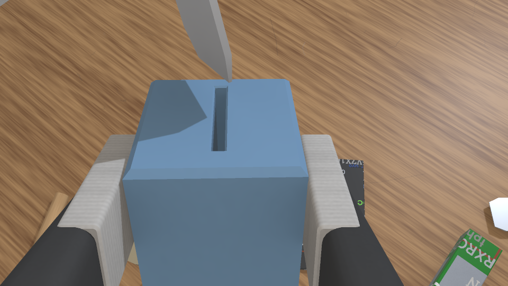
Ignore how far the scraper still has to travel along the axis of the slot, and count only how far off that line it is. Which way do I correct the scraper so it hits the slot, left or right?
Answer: right
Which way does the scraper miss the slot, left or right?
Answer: left
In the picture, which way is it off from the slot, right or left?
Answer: left
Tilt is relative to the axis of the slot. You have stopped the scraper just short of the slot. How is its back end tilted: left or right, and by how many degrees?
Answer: Left, 12.9°
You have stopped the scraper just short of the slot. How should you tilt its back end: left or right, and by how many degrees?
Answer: Right, 12.9°
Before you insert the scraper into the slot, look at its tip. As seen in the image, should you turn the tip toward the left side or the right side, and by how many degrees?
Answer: The left side, 12.9 degrees
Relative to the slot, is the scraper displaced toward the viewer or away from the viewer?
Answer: Away from the viewer
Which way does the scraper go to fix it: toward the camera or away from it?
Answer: Toward the camera, 11.1 mm.
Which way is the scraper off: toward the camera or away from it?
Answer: Away from the camera, 11.1 mm.
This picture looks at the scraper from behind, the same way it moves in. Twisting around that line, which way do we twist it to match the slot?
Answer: Clockwise.
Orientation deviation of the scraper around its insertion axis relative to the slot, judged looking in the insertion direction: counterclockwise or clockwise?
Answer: counterclockwise
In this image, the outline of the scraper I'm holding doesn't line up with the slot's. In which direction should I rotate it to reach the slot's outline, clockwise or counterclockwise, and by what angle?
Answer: Clockwise, 24.7°.
